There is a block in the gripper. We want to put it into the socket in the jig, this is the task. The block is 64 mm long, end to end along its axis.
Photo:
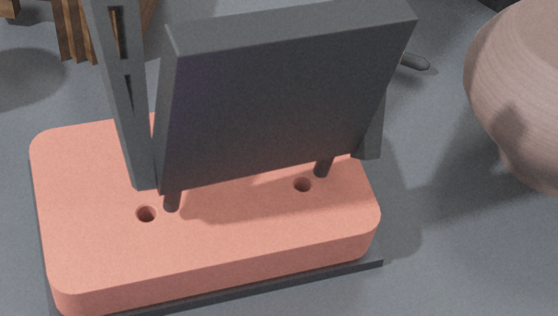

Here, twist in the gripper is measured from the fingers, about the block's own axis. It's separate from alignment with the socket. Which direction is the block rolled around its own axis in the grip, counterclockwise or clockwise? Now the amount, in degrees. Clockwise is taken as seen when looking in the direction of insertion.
Counterclockwise, 5.4°
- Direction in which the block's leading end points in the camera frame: [-0.19, 0.58, 0.79]
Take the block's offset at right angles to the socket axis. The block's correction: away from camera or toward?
Toward the camera.
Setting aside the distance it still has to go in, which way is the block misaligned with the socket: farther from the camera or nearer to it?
Farther
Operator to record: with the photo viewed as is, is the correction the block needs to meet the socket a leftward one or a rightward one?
Leftward
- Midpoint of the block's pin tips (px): [248, 189]
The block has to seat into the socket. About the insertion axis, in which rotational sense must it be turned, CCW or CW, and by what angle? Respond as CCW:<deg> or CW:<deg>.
CW:5.4
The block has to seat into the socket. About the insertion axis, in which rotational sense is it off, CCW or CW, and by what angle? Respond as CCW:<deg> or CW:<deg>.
CCW:5.4
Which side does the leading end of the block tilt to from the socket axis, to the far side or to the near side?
Near side
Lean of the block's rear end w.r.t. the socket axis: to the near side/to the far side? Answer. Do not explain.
Far side
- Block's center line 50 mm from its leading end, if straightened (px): [265, 66]
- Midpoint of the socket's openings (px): [226, 197]
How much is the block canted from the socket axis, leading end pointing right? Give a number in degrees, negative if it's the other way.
-4.8
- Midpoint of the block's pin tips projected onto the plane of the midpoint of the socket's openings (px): [247, 194]
